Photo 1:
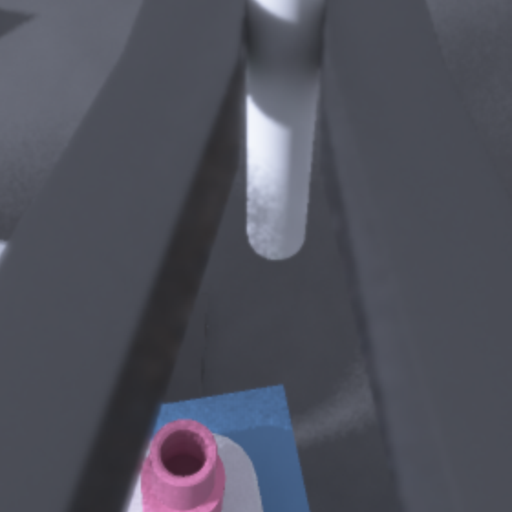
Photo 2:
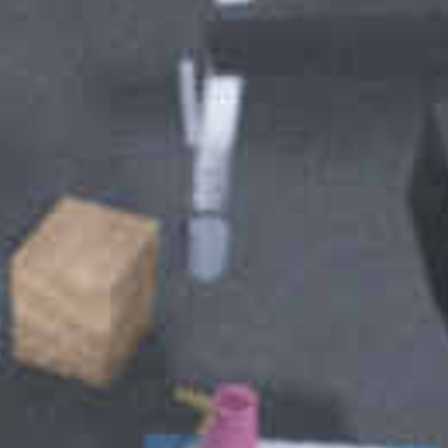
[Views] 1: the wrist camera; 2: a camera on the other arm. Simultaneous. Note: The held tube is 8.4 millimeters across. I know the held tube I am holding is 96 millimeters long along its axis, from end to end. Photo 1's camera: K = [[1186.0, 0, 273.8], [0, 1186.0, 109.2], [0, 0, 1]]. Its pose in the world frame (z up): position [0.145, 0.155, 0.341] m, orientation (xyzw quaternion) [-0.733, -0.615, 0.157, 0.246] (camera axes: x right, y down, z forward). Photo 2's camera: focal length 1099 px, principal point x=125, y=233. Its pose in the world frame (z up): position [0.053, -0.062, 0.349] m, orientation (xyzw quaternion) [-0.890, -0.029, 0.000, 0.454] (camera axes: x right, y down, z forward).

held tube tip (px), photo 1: x=276, y=233
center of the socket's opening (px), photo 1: x=183, y=451
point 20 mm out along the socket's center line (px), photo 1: x=185, y=414
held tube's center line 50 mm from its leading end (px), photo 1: x=284, y=42
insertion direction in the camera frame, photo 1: [-0.07, 0.55, 0.83]
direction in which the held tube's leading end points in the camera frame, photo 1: [-0.02, 0.52, 0.85]
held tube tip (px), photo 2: x=208, y=201
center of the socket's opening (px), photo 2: x=235, y=399
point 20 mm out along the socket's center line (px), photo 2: x=242, y=347
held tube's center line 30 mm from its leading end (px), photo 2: x=219, y=106
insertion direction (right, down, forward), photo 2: [-0.03, 0.81, 0.59]
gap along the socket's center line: 58 mm
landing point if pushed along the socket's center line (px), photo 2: x=194, y=361
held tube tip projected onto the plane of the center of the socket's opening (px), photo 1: x=253, y=376
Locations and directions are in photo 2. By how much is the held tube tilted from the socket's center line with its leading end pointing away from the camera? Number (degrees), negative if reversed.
3
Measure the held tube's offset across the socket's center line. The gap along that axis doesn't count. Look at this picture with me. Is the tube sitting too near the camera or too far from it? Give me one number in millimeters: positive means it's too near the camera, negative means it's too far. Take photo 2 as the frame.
-14 mm
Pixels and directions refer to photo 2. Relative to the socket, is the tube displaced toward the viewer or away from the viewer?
Away from the viewer
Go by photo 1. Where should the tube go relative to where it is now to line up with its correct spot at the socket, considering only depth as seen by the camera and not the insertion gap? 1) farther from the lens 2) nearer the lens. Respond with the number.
2
